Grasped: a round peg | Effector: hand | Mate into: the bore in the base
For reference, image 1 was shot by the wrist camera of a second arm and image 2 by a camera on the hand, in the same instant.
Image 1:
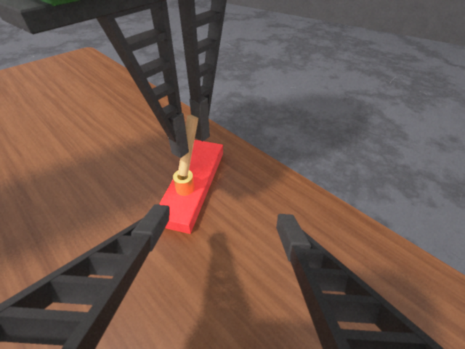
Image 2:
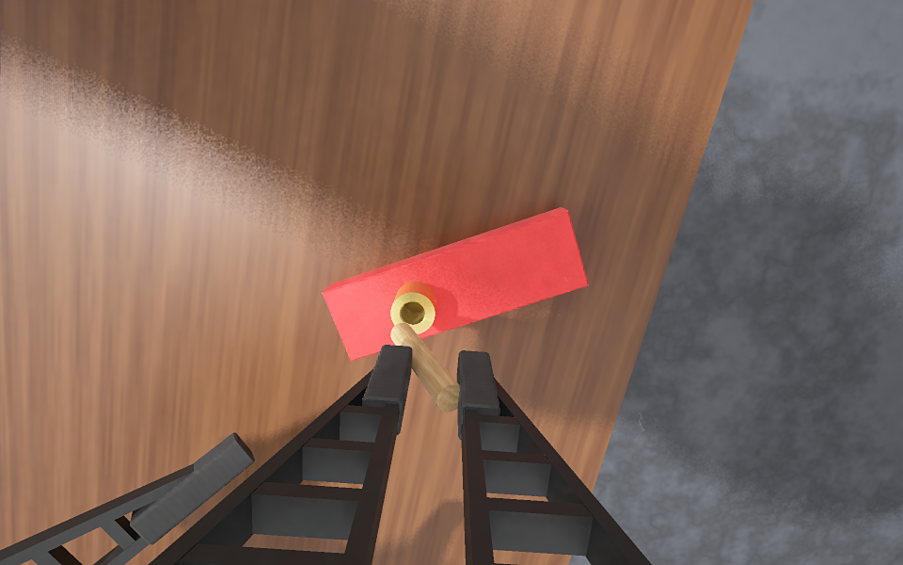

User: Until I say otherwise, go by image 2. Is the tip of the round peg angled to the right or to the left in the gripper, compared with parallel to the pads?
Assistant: Left
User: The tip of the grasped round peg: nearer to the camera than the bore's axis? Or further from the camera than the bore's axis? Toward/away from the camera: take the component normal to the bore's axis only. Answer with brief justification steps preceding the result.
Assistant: Image 2: tip at (401, 333), bore at (412, 313)
Image 1: tip at (183, 173), bore at (182, 176)
Let g be the gap along the axis, d the offset away from image 2's camera, and s the offset to the right in image 2
s ≈ -1.8 mm
In image 2 it looks 6.7 mm out along the axis: 0.32 g + 0.95 d + 0.02 s = 6.7
In image 1 it looks 1.8 mm out along the axis: 0.69 g - 0.64 d + 0.33 s = 1.8
Solving: g = 7.7 mm, d = 4.5 mm
Answer: Further
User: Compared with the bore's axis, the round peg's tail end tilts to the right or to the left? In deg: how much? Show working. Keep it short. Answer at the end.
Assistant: Tip at (401, 333)
30 mm back along its center line: (433, 375)
If it were straight, that would be at (389, 375)
The difference has a component of 42.9 px to the right
At about 3.96 px/mm, that's 42.9 / 3.96 = 10.8 mm
Its tail end leans asin(10.8 / 30) = 21° that way, so its tip points to the left
Answer: Right, 21°
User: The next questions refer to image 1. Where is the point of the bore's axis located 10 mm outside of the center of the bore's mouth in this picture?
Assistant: (181, 166)
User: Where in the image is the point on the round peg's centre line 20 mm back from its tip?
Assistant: (187, 148)
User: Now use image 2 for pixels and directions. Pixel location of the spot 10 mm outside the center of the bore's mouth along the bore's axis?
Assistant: (410, 324)
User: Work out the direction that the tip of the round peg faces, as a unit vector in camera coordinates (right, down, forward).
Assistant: [-0.37, -0.27, 0.89]
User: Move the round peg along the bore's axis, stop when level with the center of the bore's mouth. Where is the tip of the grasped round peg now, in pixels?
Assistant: (403, 325)
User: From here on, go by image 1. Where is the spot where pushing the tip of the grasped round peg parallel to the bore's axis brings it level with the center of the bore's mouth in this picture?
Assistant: (184, 180)
